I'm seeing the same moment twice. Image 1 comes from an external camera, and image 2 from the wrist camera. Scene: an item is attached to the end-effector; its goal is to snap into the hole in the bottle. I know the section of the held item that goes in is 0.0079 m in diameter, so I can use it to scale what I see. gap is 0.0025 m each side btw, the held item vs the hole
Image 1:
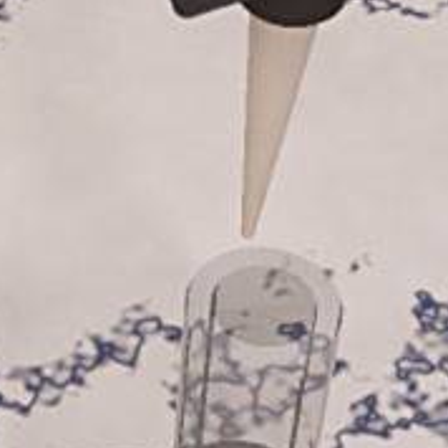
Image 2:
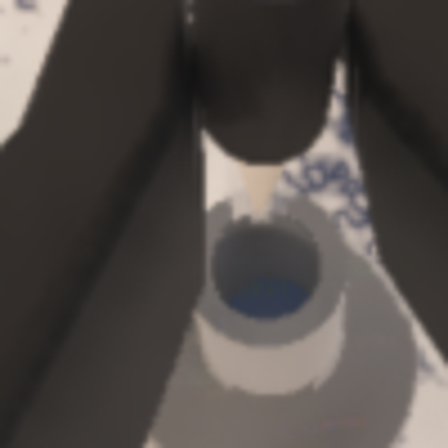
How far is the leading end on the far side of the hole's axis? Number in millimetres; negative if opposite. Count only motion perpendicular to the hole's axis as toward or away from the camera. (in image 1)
4

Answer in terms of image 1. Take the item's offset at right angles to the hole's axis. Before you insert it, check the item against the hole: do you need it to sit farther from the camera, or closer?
Closer

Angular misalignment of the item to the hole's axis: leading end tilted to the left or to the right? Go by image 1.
left

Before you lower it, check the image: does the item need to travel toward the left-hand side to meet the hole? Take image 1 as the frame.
No

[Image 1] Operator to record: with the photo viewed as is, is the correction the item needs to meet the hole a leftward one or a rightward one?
Rightward

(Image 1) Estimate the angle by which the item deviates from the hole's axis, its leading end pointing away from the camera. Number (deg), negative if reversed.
-1
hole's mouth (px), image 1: [264, 305]
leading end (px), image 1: [247, 234]
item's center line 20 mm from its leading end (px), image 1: [268, 108]
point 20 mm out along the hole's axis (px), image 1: [279, 187]
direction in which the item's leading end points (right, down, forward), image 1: [-0.09, 0.68, 0.73]
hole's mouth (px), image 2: [265, 265]
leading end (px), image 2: [259, 205]
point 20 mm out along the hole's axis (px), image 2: [262, 221]
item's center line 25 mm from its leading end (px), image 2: [262, 140]
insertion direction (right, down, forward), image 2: [0.03, 0.37, 0.93]
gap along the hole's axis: 7 mm
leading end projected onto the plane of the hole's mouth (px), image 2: [260, 222]
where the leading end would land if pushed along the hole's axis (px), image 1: [242, 276]

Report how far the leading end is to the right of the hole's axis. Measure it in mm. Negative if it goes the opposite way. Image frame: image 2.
-1

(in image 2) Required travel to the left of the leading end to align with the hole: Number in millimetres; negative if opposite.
-1
